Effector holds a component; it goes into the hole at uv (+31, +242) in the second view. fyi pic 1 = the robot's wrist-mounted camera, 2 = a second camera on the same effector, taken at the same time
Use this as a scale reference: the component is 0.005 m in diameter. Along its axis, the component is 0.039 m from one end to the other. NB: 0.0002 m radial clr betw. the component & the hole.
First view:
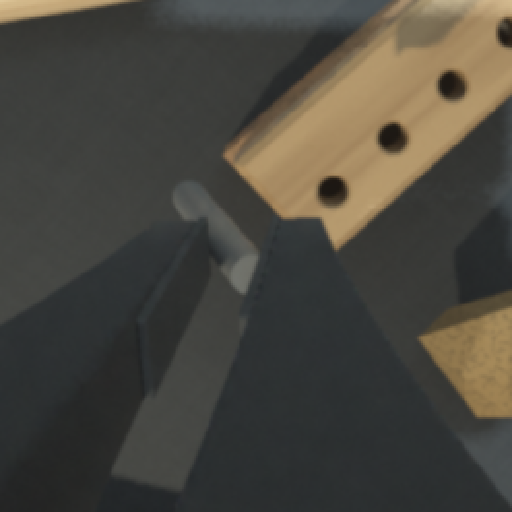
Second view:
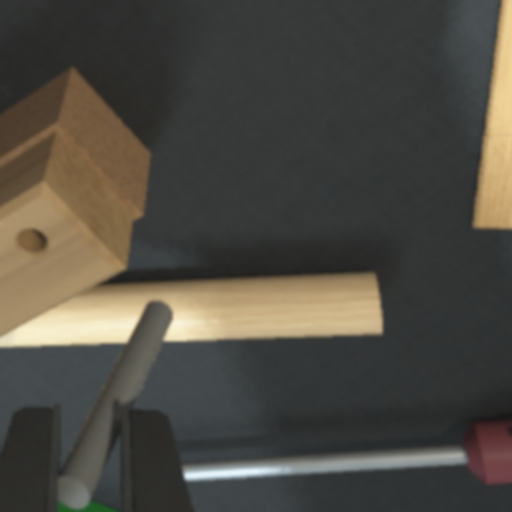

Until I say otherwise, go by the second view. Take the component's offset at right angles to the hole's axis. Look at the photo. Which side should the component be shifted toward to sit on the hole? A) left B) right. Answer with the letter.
A
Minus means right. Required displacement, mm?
23.5 mm
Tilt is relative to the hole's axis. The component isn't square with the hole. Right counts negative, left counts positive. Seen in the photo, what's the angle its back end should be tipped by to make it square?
-15°
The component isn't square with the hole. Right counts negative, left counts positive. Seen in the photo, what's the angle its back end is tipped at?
15°
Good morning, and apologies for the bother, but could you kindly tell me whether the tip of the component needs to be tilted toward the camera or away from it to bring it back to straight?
Toward
